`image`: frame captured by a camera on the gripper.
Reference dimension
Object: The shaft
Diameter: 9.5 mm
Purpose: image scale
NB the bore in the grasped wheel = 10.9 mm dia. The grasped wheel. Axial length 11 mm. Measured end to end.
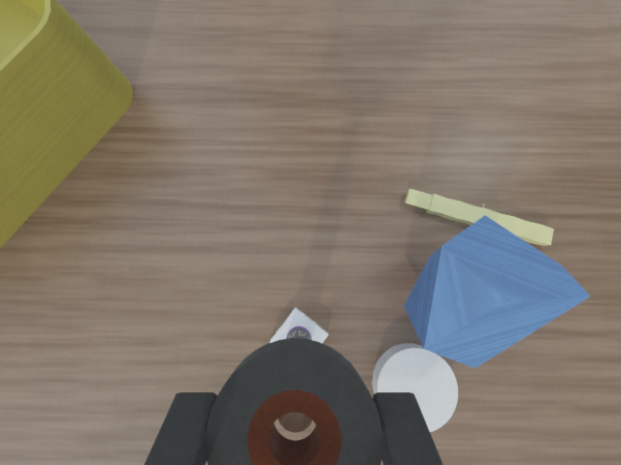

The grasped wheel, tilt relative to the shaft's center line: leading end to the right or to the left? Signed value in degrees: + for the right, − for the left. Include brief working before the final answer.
Leading end at [295, 416]
10 mm back along its center line: [294, 438]
If it were straight, that would be at [294, 437]
The difference has a component of 0.1 px to the left
At about 4.68 px/mm, that's 0.1 / 4.68 = 0.0 mm
Its back end leans asin(0.0 / 10) = 0° that way
Answer: 0
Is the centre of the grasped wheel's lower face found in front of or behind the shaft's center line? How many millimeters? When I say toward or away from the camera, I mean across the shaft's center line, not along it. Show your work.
Leading end at [295, 416], shaft at [295, 412]
Gap along the axis ≈ 2.6 mm
Pushed straight on, it lands at [295, 411]
Its miss has a component of 0.9 px toward the viewer
Scale that way ≈ 4.21 px/mm
Offset = 0.9 / 4.21 = 0.2 mm
Answer: In front, 0.2 mm
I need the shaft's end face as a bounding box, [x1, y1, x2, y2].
[277, 392, 314, 432]
